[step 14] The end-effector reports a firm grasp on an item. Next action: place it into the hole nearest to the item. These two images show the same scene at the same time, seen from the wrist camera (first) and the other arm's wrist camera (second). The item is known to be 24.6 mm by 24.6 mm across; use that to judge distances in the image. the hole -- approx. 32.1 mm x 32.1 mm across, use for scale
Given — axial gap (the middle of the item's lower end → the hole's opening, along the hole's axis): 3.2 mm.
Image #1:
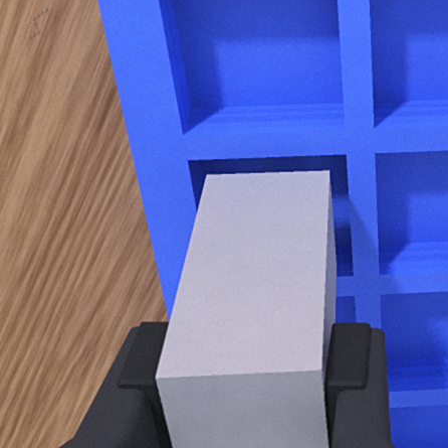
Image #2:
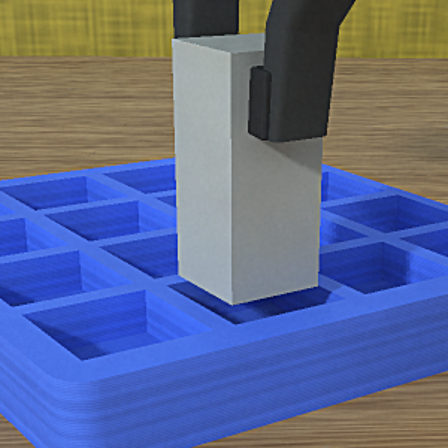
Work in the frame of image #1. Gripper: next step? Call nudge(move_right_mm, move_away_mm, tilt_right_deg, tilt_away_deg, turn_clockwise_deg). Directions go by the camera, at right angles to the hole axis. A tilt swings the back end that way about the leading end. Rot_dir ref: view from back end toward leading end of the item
nudge(0.1, 2.1, 0, 0, 0)
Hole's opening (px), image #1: (275, 221)
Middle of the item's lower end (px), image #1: (274, 222)
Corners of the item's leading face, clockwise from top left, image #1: (206, 174), (329, 170), (336, 265), (222, 270)
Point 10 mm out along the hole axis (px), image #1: (271, 249)
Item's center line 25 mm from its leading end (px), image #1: (264, 300)
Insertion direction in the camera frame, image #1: [-0.08, -0.57, 0.82]
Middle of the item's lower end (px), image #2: (247, 280)
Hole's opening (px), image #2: (255, 292)
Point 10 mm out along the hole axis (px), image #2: (255, 253)
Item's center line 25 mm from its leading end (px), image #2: (247, 179)
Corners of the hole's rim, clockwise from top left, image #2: (166, 285), (272, 263), (346, 298), (235, 324)
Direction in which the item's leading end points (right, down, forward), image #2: [-0.02, 0.90, 0.44]
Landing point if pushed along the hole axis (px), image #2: (247, 293)
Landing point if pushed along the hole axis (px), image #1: (275, 213)
